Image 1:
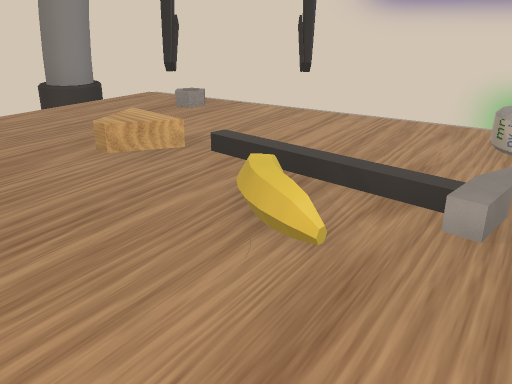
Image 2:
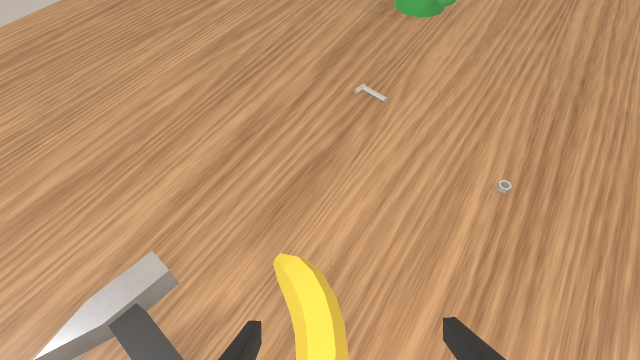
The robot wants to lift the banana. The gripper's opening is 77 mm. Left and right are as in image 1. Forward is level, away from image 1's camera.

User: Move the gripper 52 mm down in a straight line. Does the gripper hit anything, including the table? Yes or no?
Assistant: No
